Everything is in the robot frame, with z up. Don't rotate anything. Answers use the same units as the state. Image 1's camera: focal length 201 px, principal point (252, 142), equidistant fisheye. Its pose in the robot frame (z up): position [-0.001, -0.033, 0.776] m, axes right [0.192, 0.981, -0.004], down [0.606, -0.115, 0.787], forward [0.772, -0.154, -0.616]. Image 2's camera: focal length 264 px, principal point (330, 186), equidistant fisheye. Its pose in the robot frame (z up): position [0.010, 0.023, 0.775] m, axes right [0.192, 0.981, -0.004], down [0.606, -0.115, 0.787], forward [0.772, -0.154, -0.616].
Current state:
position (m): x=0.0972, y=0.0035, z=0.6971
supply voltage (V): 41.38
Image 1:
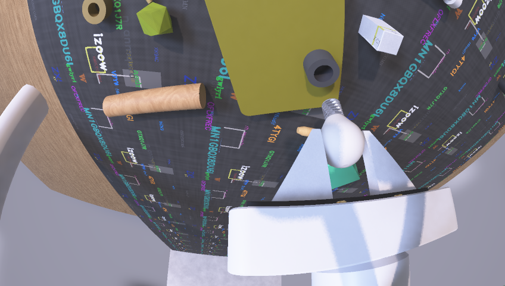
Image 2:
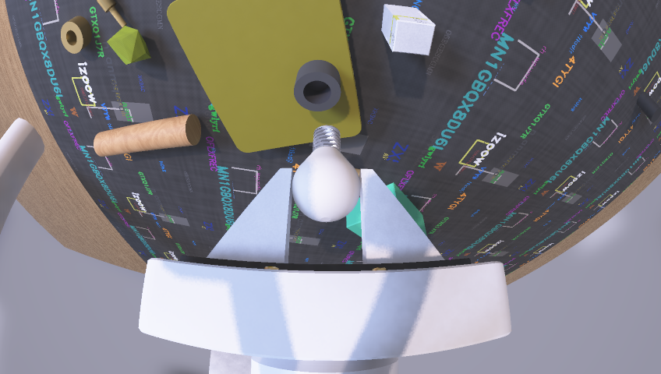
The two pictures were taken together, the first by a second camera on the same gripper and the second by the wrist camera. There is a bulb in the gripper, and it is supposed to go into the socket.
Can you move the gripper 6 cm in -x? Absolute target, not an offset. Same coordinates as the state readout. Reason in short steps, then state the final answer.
Now at x=0.0972, y=0.0035, z=0.6971
Move by x=-0.0600, y=0.0000, z=0.0000
x: 0.0972 - 0.0600 = 0.0372
y: 0.0035 + 0.0000 = 0.0035
z: 0.6971 + 0.0000 = 0.6971
=> x=0.0372, y=0.0035, z=0.6971

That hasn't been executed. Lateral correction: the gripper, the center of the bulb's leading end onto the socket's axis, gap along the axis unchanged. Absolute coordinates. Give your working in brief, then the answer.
Now at x=0.0972, y=0.0035, z=0.6971
Move by x=-0.0163, y=-0.0020, z=0.0000
x: 0.0972 - 0.0163 = 0.0809
y: 0.0035 - 0.0020 = 0.0015
z: 0.6971 + 0.0000 = 0.6971
=> x=0.0809, y=0.0015, z=0.6971
